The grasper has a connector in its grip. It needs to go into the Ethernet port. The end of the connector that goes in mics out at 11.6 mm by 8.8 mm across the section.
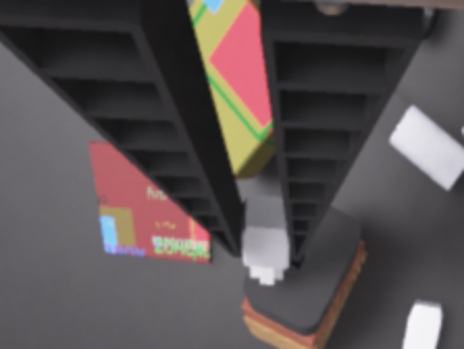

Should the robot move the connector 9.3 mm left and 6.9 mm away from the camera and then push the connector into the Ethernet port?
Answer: Not yet. That move goes the wrong way. Tilt the connector's rear end 6 deg left and 4 deg toward the camera, pivoting on its tip. Roll it 25 deg clockwise, as seen from its rear end. Move the connector 9.3 mm right and 6.9 mm away from the camera. Then slide it straight in.
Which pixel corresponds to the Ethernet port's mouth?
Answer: (289, 254)
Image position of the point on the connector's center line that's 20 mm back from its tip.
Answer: (267, 244)
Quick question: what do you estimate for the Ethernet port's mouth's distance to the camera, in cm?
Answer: 21.4 cm
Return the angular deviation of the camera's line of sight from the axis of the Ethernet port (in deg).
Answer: 20
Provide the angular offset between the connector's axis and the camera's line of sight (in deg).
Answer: 23
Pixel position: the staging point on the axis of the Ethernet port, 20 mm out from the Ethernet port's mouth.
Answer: (286, 233)
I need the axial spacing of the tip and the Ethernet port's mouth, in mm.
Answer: 8.6
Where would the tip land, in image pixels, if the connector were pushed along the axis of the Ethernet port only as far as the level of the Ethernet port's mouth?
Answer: (269, 277)
